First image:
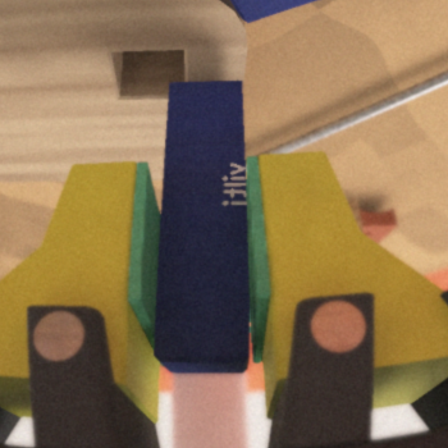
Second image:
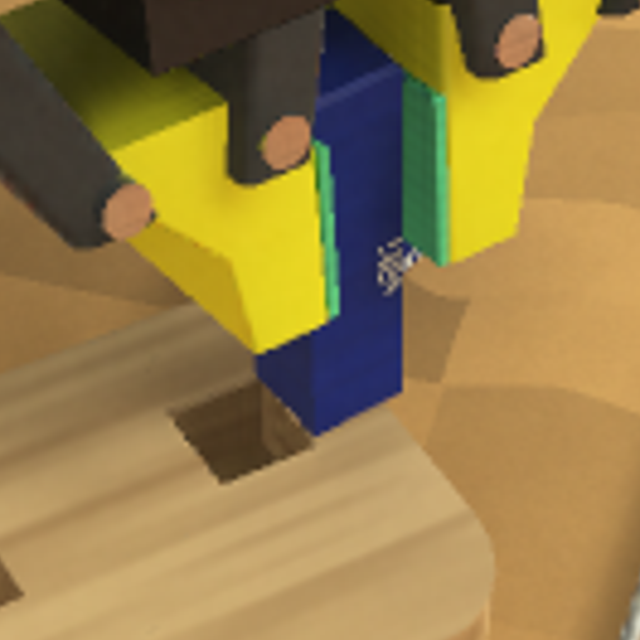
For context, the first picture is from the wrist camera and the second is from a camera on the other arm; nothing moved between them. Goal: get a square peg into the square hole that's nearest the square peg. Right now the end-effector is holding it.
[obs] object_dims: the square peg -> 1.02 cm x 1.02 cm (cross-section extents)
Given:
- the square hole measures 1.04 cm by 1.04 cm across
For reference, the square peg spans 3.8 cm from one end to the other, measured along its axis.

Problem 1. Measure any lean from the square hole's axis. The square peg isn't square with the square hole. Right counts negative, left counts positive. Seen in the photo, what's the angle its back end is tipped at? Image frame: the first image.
2°

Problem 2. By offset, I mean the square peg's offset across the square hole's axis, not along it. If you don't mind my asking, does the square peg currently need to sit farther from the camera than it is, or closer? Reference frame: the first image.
closer

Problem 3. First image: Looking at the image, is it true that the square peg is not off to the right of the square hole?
No

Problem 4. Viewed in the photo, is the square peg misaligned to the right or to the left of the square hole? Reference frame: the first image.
Right

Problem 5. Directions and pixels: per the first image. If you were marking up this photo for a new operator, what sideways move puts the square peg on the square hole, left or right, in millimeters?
Left, 8.6 mm

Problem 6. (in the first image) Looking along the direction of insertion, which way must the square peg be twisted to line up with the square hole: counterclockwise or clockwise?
clockwise

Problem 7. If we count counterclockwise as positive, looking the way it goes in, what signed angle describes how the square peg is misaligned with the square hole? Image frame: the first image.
4°
